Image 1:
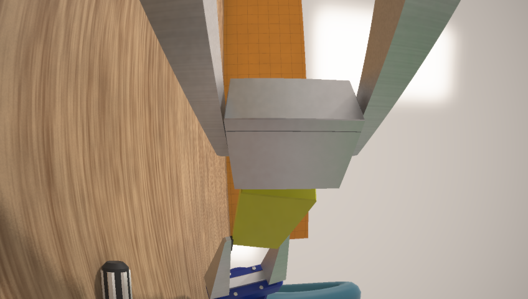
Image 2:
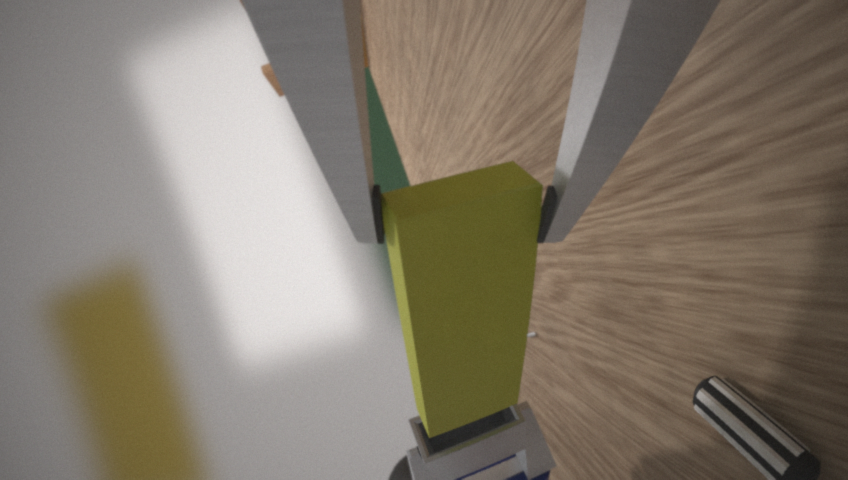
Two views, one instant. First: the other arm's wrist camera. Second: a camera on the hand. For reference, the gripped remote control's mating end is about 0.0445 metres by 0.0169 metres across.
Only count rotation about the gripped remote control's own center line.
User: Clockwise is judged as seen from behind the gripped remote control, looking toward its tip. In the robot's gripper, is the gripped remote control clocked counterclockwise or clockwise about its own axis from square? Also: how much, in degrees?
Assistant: 20° counterclockwise
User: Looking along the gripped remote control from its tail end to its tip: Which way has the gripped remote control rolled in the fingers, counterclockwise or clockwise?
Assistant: counterclockwise
